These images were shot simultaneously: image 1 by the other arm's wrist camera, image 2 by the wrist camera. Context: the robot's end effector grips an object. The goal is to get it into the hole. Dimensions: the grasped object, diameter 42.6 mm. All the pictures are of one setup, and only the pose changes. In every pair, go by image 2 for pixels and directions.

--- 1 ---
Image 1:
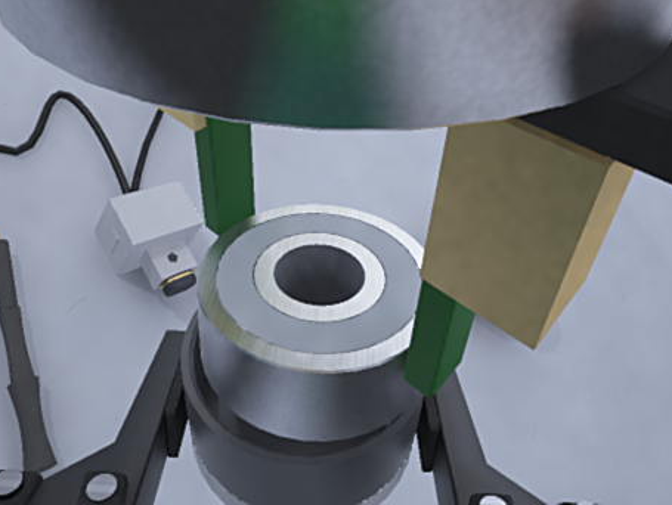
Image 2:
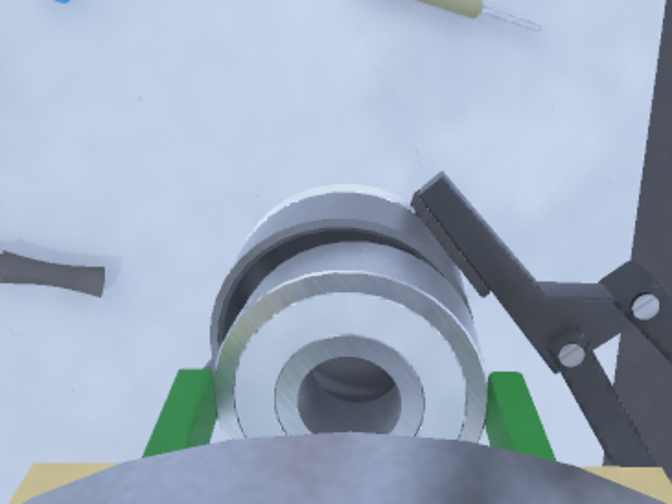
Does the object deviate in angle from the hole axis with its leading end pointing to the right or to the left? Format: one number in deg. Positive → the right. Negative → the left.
+3
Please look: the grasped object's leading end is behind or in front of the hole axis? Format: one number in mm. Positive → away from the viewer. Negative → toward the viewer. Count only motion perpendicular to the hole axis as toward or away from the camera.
0.0
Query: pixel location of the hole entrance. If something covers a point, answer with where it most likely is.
(342, 349)
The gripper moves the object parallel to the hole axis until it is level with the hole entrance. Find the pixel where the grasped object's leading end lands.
(357, 350)

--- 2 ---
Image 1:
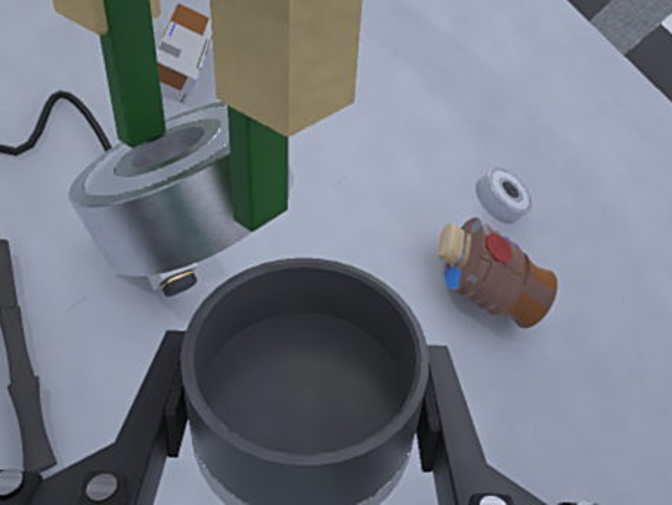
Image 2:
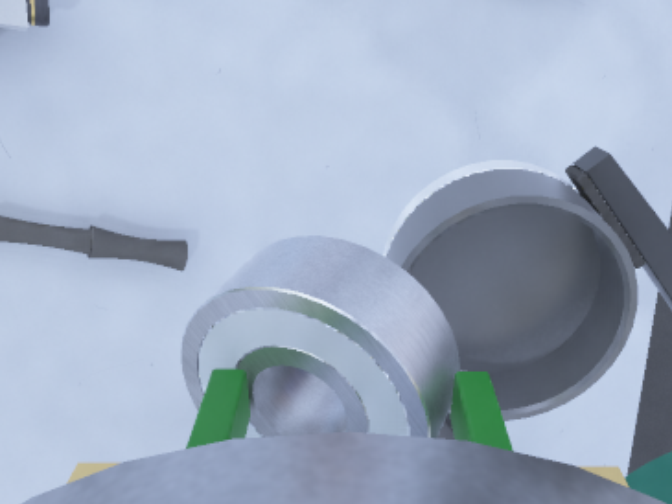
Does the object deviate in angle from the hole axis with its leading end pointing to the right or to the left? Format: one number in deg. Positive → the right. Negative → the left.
+24
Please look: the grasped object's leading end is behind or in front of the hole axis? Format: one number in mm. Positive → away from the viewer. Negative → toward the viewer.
-8.7
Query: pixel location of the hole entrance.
(510, 319)
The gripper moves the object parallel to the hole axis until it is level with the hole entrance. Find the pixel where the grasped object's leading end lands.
(340, 312)

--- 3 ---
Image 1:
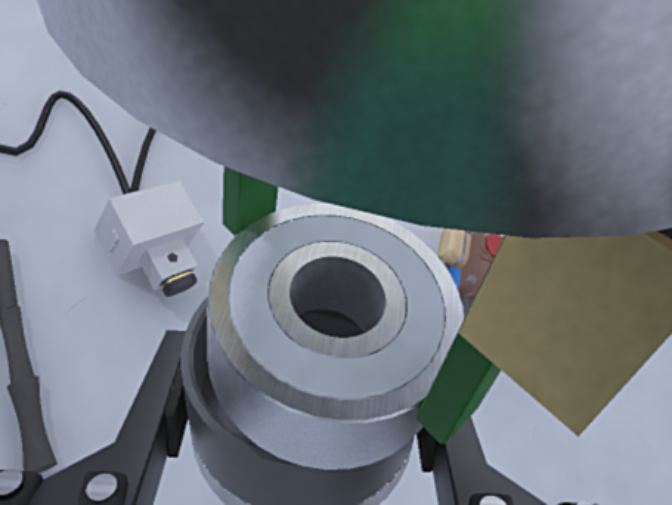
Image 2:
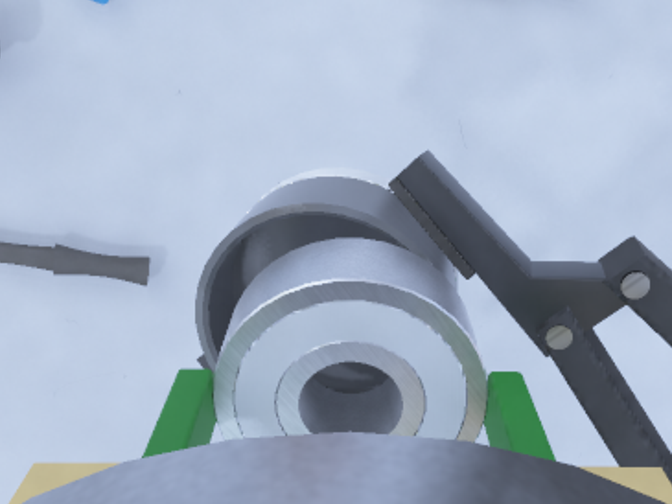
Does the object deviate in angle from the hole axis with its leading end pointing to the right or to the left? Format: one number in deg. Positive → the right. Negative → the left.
-8
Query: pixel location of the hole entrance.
(322, 333)
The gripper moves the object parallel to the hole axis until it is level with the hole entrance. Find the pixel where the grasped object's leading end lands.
(355, 340)
